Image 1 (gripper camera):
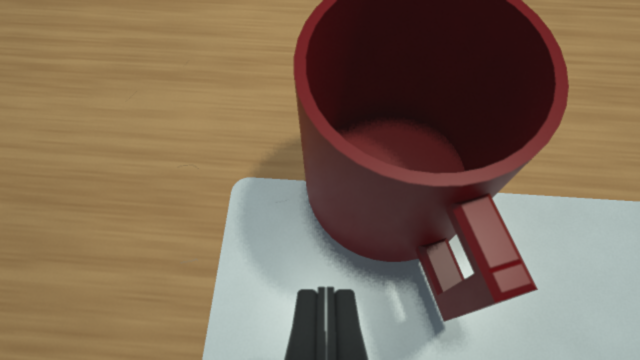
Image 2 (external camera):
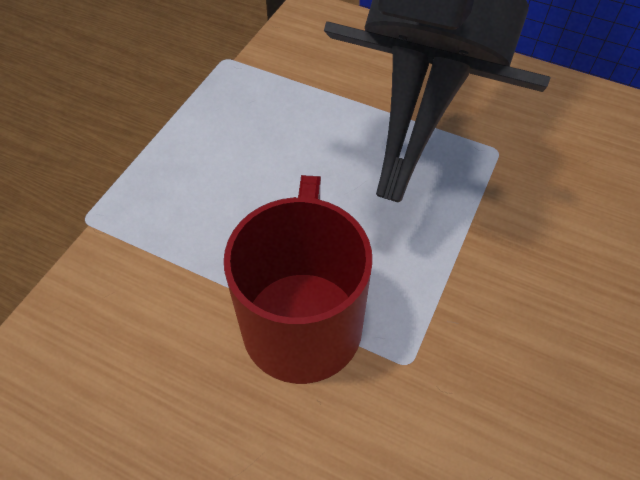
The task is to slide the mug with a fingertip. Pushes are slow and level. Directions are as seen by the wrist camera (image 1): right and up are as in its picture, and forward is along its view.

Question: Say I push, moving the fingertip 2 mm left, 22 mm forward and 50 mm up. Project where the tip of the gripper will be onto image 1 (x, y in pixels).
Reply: (319, 129)

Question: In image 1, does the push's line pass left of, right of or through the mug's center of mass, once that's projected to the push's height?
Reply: Left of it

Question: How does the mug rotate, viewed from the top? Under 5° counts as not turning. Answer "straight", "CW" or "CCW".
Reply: CW

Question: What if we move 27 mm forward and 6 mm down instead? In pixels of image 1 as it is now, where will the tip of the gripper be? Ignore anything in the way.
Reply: (324, 302)

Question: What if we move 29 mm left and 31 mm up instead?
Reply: (213, 190)

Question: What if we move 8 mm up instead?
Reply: (326, 277)

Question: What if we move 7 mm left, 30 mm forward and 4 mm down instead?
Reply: (304, 293)
